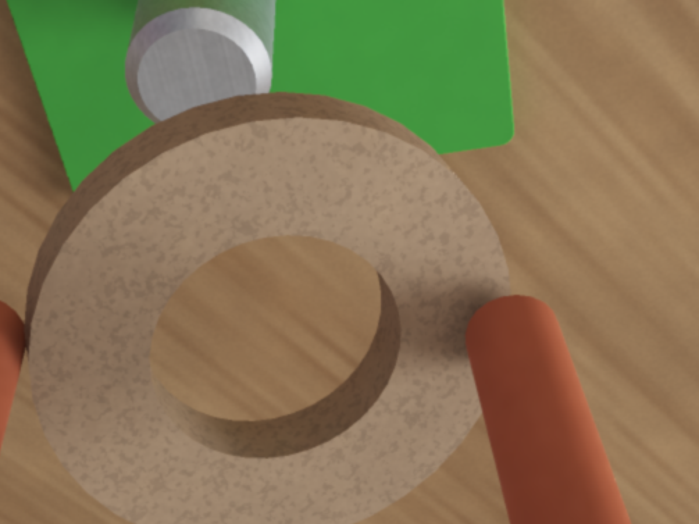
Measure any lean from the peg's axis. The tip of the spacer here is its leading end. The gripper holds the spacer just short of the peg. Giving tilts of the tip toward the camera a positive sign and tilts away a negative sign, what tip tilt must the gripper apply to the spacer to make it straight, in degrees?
+12°
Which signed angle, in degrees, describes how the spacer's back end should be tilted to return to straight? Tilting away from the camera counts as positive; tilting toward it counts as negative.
+12°
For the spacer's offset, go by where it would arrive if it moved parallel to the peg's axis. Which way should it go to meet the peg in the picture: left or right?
Left
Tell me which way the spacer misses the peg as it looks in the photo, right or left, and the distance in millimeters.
Right, 11 millimeters
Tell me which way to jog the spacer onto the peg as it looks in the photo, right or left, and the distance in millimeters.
Left, 11 millimeters
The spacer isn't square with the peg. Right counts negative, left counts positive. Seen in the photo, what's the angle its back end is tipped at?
-13°
